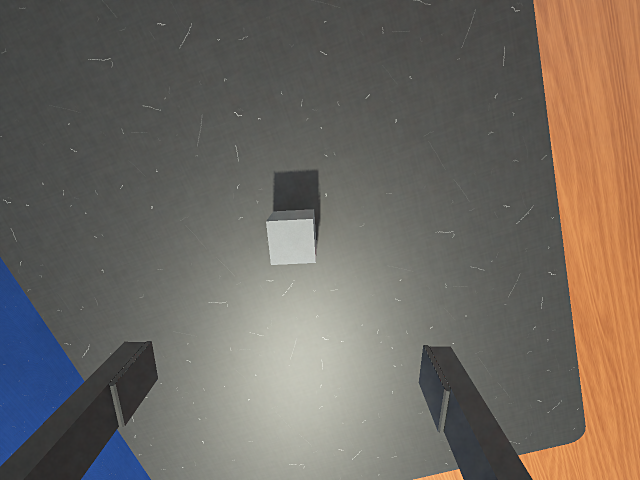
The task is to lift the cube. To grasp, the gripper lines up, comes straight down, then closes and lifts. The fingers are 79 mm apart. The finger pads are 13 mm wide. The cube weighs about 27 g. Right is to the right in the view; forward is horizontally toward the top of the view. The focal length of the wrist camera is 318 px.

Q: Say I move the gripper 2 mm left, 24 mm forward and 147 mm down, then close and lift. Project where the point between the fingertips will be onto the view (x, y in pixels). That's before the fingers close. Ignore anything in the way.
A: (305, 196)

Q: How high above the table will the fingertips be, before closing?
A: 8 mm

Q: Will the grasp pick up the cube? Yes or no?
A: No
